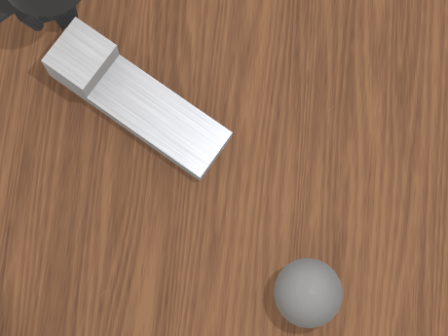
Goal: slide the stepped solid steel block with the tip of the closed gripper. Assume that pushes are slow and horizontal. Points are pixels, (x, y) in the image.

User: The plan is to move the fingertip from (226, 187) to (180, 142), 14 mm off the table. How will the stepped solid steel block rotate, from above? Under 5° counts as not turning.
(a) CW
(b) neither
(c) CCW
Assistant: b
